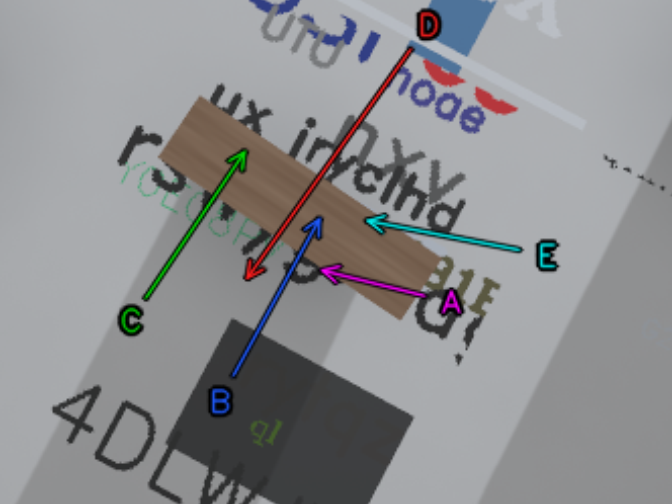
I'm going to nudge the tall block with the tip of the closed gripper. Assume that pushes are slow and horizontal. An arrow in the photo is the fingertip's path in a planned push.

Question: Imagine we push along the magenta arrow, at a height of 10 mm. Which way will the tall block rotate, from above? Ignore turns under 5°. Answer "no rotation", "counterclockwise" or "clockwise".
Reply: clockwise

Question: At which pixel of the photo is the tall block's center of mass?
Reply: (291, 207)

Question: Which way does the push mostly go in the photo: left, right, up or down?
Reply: left

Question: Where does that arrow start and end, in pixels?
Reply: From (424, 295) to (322, 270)
